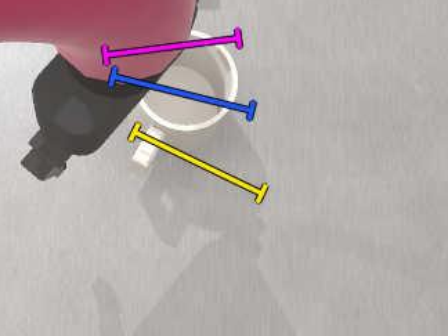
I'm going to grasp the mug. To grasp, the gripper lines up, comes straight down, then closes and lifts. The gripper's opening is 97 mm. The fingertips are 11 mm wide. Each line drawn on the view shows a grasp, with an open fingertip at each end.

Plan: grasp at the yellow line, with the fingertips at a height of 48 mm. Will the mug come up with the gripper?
Yes
